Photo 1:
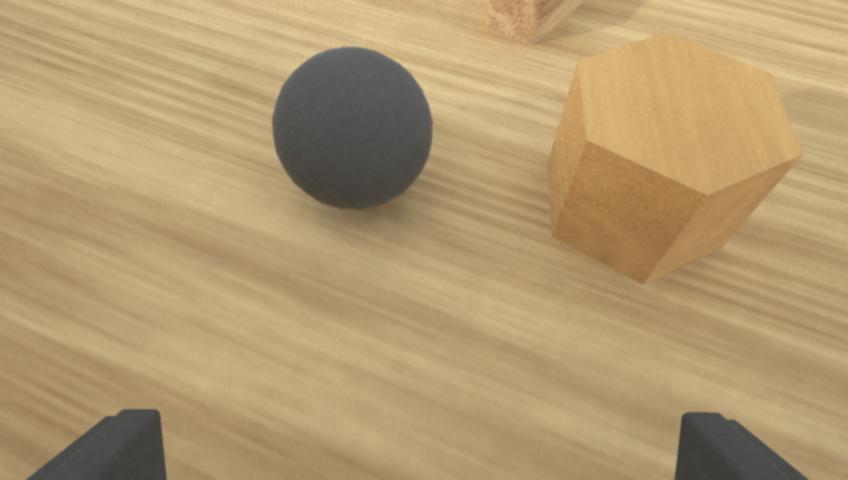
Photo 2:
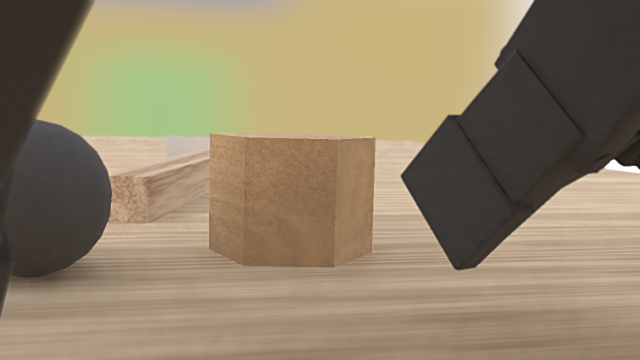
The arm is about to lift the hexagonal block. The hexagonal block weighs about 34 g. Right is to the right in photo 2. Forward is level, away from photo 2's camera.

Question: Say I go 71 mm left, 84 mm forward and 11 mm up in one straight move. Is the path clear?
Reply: No.
